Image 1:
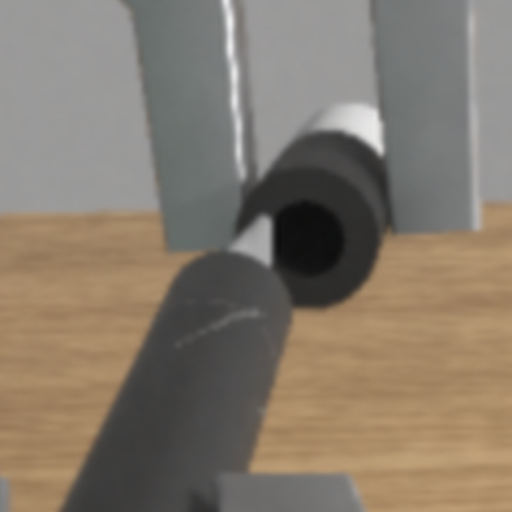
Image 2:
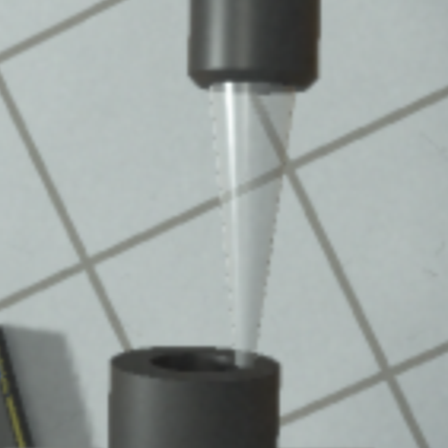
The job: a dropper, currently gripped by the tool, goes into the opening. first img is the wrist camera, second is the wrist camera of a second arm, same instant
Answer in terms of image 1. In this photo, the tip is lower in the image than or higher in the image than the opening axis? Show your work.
Tip at (263, 222), opening at (306, 239)
Gap along the axis ≈ 0.2 mm
Pushed straight in, it lands at (263, 222)
Its miss has a component of 14.8 px toward the top of the picture
Scale that way ≈ 9.34 px/mm
Offset = 14.8 / 9.34 = 1.6 mm
Final answer: higher

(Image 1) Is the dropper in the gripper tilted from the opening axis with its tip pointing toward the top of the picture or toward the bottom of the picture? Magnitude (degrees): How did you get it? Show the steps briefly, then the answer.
Tip at (263, 222)
50 mm back along its center line: (185, 421)
If it were straight, that would be at (177, 347)
The difference has a component of 74.7 px toward the bottom of the picture
At about 12.3 px/mm, that's 74.7 / 12.3 = 6.1 mm
Its back end leans asin(6.1 / 50) = 7° that way, so its tip points toward the top of the picture
Final answer: up, 7°
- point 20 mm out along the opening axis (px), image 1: (282, 282)
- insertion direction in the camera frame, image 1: [0.21, -0.11, 0.97]
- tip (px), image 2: (244, 366)
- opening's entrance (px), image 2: (195, 362)
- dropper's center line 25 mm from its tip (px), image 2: (252, 87)
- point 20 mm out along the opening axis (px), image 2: (202, 141)
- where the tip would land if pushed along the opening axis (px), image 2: (244, 369)

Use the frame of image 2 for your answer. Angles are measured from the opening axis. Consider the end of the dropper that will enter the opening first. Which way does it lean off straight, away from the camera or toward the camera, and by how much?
Toward the camera, 7°

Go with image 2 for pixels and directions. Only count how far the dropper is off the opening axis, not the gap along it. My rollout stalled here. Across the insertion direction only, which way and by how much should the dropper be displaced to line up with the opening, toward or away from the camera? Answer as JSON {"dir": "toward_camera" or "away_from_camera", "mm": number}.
{"dir": "away_from_camera", "mm": 2.0}

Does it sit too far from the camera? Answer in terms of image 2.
No.
